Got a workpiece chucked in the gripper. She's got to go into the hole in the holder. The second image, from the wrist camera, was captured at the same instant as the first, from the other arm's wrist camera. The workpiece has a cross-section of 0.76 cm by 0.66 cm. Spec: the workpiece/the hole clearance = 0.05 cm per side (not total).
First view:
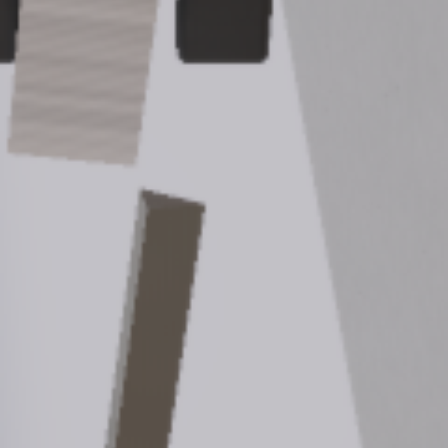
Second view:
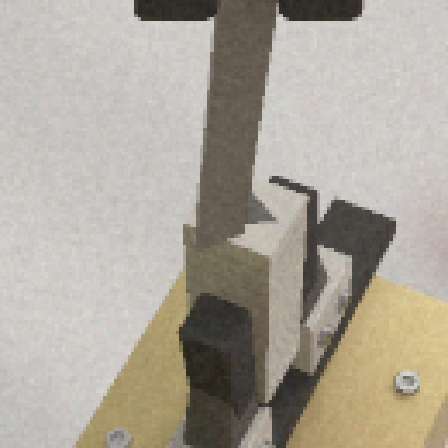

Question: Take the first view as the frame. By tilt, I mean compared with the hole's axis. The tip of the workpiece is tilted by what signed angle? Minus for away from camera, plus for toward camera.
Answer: -5.9°

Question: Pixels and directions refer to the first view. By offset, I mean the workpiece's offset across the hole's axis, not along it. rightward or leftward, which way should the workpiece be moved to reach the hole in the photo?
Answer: leftward

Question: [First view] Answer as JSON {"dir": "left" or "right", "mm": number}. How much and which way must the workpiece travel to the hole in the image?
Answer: {"dir": "left", "mm": 10}

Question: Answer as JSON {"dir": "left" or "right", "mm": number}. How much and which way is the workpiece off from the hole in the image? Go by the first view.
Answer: {"dir": "right", "mm": 10}
